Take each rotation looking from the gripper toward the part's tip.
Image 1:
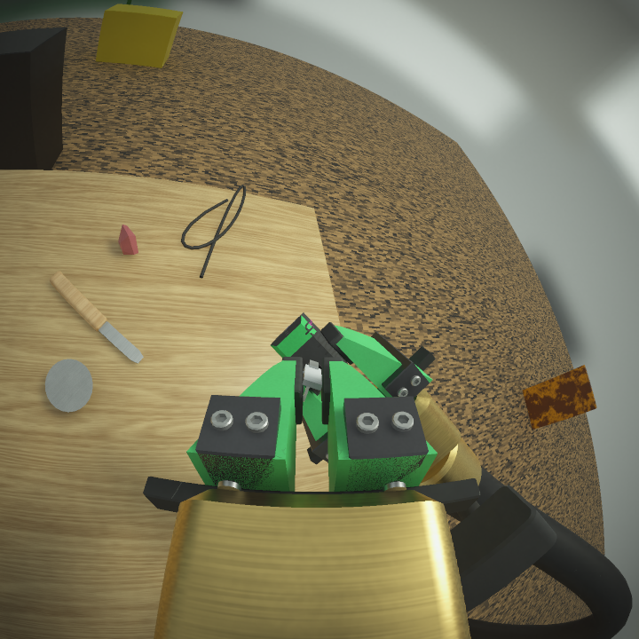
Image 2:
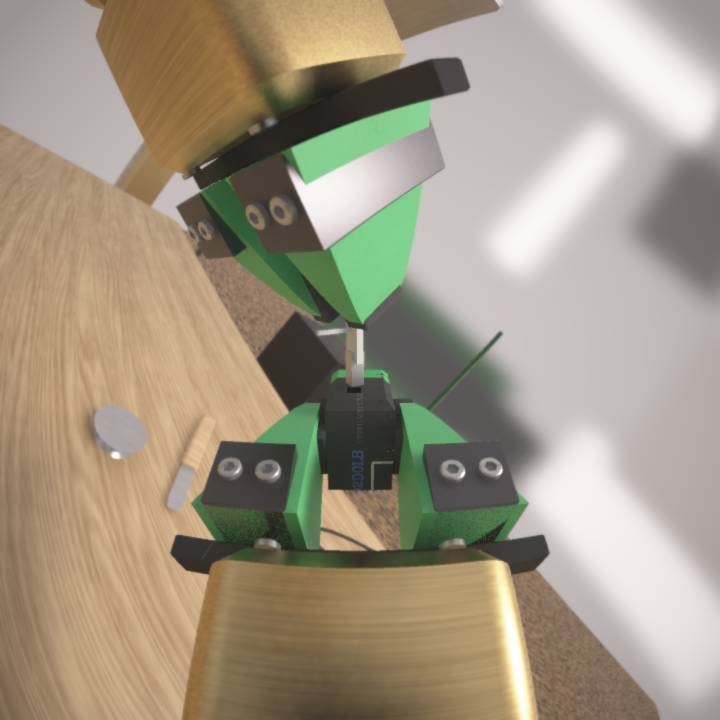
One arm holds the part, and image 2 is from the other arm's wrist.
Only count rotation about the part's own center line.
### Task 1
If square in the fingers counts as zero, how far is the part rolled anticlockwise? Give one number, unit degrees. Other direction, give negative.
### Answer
-19

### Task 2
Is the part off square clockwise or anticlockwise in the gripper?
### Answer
clockwise
